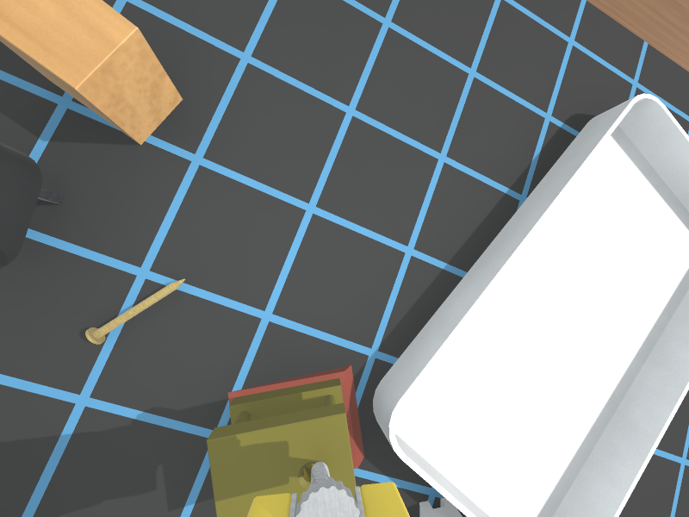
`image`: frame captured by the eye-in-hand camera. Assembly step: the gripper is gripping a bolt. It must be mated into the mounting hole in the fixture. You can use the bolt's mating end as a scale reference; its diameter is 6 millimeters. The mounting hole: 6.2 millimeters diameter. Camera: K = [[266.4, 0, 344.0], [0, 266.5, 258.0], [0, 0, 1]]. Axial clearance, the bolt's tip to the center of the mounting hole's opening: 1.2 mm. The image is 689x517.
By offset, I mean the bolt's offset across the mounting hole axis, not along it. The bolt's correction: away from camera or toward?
Away from the camera.
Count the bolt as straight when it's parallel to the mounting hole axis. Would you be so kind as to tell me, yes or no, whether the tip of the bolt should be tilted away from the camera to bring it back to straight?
No
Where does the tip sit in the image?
[319, 471]
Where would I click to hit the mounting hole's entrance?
[311, 475]
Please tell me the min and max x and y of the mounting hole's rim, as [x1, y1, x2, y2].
[301, 466, 320, 485]
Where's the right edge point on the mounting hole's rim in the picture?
[320, 475]
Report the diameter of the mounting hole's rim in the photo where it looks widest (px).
20 px
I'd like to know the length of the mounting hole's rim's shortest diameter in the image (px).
18 px
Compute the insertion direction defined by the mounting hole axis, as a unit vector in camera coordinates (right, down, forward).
[-0.09, 0.03, 1.00]
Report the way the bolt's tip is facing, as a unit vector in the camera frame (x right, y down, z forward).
[-0.13, 0.40, 0.91]
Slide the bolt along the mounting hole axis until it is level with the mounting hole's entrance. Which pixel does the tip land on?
[319, 469]
